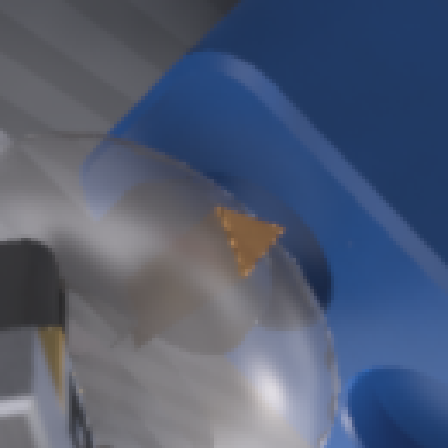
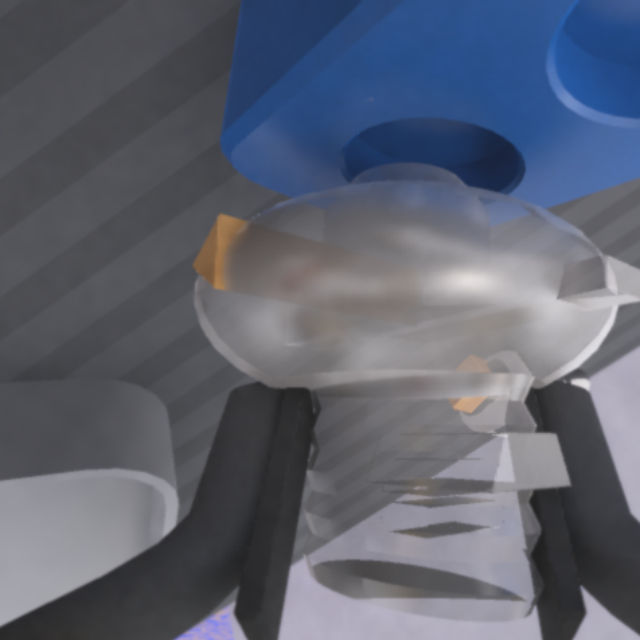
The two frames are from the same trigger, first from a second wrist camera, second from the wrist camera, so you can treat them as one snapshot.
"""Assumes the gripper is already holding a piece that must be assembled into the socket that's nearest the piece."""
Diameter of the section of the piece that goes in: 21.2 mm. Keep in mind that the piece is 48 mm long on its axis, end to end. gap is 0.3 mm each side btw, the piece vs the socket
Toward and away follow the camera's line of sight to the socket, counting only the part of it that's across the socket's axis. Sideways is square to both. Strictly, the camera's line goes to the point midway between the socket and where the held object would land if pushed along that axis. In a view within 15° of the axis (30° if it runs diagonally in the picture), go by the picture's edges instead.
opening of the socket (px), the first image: (245, 253)
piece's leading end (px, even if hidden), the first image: (212, 230)
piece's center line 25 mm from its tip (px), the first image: (88, 376)
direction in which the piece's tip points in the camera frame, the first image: [0.58, -0.66, 0.48]
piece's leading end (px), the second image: (406, 191)
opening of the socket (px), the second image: (431, 172)
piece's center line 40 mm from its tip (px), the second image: (406, 511)
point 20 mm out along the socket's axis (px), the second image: (422, 328)
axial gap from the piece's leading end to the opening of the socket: 1.0 mm
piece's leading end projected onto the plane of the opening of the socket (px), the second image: (407, 184)
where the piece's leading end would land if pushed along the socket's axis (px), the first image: (217, 225)

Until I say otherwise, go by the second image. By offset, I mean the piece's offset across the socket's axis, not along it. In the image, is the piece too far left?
Yes

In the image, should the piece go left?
No

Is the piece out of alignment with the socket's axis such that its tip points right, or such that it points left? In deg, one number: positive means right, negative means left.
-3

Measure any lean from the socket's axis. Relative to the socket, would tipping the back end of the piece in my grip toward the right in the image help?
No

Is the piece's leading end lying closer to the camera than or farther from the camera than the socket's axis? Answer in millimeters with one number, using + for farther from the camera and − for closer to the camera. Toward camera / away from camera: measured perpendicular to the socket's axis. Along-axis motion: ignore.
3.7

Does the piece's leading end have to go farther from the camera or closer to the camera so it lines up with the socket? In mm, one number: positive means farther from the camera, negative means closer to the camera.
-3.7

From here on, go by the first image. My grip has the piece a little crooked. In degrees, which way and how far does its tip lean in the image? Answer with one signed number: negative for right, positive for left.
2°

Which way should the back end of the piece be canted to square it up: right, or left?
It should be canted left.
